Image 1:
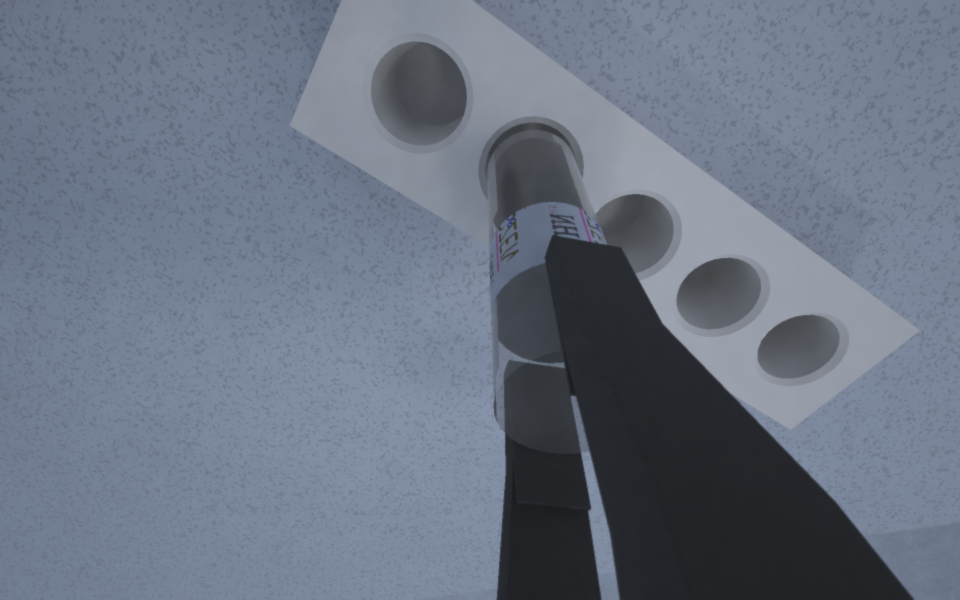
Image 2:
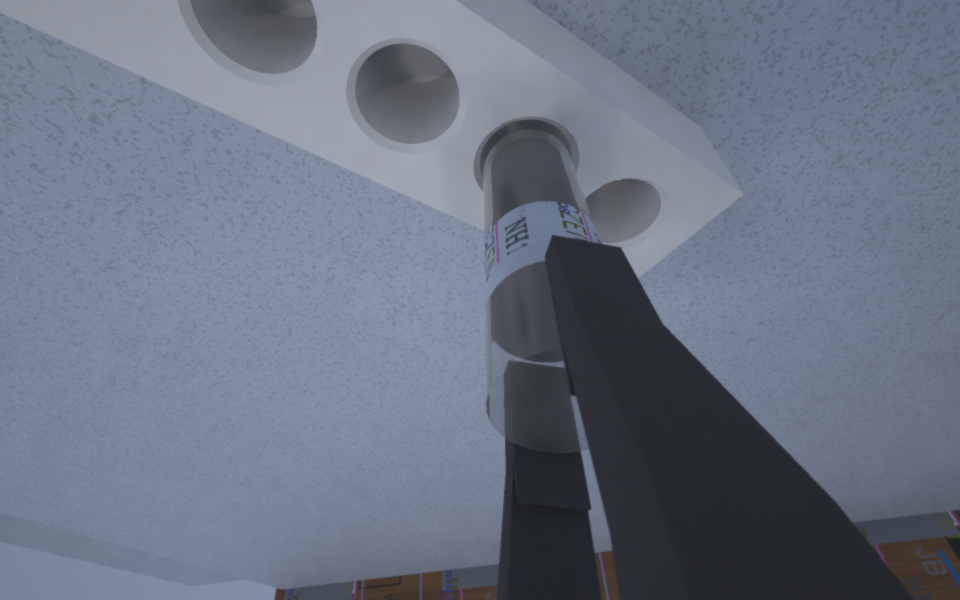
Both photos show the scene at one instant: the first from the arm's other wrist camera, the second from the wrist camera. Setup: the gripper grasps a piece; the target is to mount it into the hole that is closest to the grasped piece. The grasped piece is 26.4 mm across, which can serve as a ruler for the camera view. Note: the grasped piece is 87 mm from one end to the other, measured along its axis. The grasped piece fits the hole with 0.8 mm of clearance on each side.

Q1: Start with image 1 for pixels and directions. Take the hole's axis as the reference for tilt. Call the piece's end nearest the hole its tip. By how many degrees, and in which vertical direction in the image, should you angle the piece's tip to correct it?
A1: 10.6° down
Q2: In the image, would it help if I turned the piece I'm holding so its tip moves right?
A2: Yes
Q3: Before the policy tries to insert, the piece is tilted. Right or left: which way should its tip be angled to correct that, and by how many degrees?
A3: Right, 2.4 degrees
